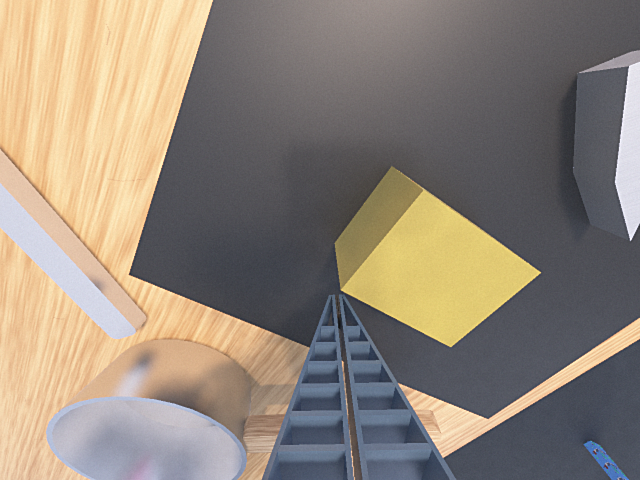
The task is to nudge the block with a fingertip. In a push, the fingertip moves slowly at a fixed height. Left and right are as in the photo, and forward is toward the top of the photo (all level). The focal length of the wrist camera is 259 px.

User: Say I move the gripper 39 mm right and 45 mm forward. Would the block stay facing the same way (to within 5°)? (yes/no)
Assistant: no

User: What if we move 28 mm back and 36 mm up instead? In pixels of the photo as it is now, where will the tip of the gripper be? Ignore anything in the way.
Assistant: (339, 394)

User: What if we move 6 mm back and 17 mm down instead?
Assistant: (334, 291)

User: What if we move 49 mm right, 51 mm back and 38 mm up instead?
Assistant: (429, 424)

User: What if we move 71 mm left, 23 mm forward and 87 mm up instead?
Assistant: (56, 475)
